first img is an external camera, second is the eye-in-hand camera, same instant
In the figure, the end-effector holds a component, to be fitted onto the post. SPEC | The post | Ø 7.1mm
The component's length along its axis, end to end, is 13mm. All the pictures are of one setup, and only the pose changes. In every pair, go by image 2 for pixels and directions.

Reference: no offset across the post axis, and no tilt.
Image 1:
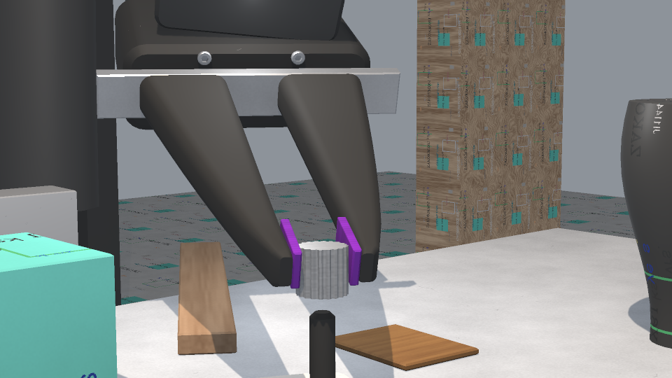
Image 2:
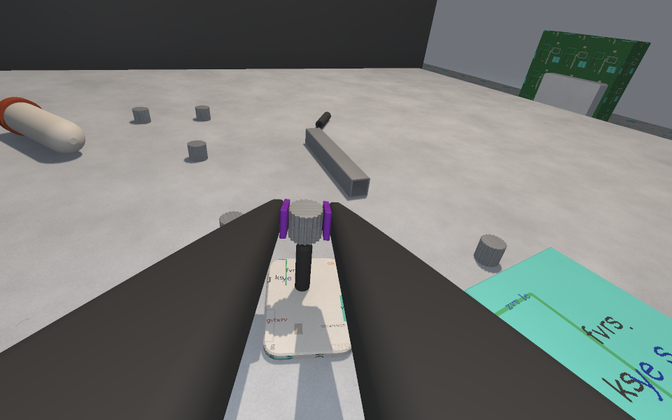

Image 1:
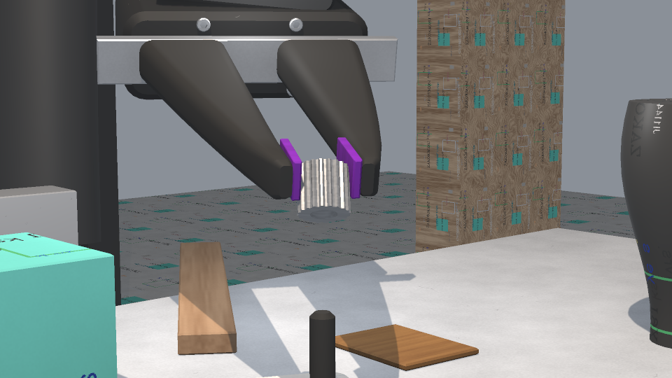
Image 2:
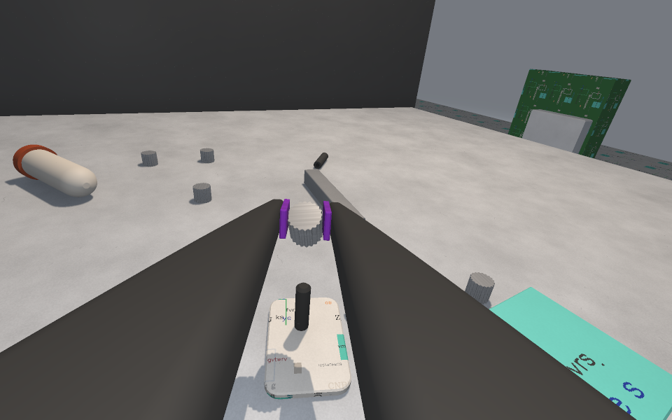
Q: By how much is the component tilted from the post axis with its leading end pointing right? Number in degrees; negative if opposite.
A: 4
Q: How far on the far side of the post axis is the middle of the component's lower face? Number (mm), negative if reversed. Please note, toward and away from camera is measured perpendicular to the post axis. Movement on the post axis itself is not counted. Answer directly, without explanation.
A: 2.7
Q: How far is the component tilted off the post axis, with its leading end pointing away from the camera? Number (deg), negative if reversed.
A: 27
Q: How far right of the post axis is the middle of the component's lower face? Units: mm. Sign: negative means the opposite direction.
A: 0.1
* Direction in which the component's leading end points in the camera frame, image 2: [-0.03, 0.58, 0.81]

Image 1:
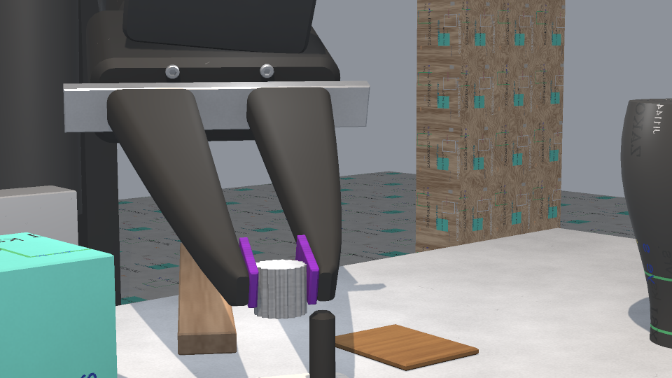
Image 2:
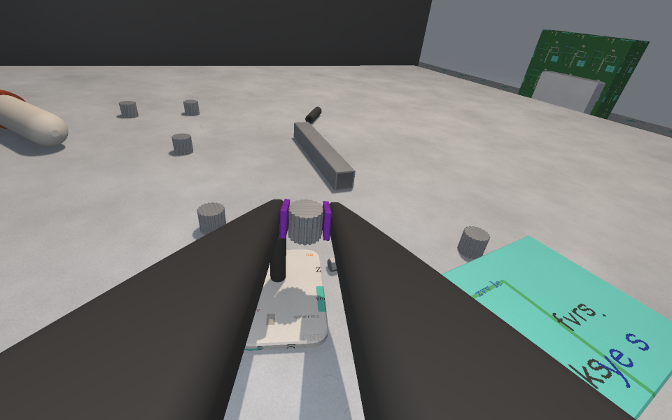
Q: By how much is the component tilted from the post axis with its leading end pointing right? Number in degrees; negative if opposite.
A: 0
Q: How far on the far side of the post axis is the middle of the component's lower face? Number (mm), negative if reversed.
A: -1.3
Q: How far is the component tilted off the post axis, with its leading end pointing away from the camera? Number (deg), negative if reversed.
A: 0
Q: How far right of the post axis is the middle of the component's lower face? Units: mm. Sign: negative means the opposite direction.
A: 11.3
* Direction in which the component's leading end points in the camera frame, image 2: [-0.09, 0.84, 0.54]

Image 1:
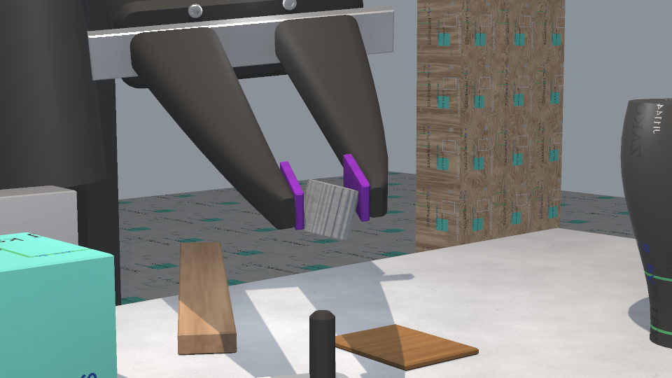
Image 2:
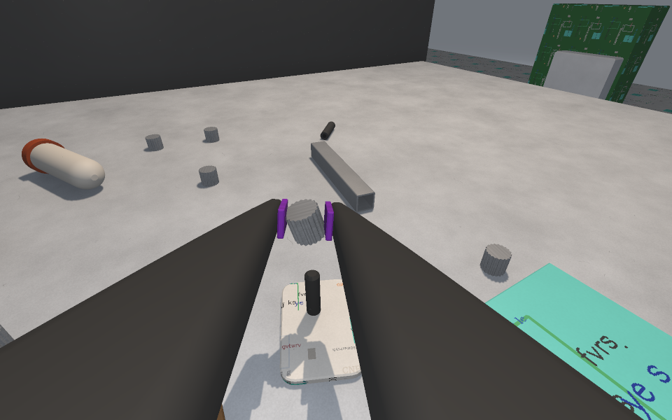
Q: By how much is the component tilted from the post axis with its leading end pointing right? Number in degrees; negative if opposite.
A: 15
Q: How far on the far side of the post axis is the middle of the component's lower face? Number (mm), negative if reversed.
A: 1.4
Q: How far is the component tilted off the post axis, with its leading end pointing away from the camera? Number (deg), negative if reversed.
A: 2
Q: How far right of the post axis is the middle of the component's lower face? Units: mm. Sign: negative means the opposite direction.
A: 0.2
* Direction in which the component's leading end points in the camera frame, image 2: [0.25, 0.77, 0.58]
